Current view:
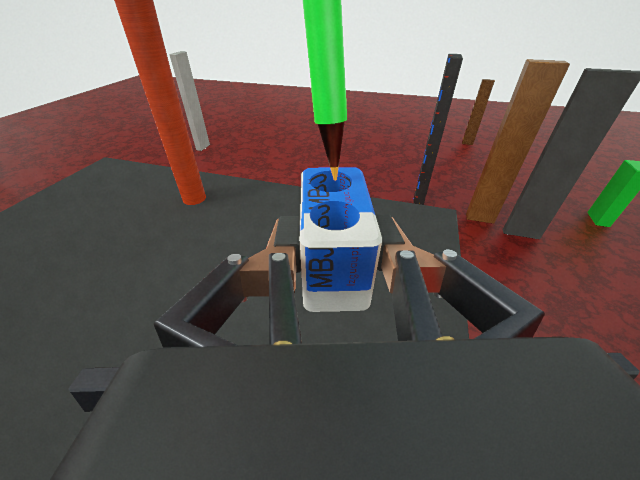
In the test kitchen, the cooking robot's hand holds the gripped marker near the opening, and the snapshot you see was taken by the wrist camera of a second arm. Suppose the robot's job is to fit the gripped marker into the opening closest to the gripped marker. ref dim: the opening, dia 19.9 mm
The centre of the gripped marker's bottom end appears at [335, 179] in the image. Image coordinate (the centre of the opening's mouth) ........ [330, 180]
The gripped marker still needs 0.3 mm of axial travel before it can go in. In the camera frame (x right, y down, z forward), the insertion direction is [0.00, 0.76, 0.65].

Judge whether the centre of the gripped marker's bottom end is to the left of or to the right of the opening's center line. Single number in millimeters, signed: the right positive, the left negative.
2
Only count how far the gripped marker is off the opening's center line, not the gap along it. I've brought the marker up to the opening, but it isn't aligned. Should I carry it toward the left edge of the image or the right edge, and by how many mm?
The left edge, 2 mm
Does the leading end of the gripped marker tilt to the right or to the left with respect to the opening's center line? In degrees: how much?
right, 6°
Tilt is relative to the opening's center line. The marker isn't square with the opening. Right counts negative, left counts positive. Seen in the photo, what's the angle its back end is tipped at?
6°
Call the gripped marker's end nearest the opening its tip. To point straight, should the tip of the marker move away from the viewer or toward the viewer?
away
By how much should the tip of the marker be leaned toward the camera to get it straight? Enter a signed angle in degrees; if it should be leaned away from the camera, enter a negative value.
-9°
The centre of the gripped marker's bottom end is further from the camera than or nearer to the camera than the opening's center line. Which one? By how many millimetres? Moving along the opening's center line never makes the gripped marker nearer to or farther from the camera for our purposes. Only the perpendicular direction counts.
further, 1 mm
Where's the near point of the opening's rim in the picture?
[330, 192]
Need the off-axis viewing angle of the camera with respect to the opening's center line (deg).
61°
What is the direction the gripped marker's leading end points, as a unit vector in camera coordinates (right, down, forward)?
[0.10, 0.85, 0.52]
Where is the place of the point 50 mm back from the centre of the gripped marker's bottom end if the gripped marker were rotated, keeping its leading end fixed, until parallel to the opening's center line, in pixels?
[340, 53]
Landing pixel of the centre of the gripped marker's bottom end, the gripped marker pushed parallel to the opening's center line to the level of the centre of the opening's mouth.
[335, 180]
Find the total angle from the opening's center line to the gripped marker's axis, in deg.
11°
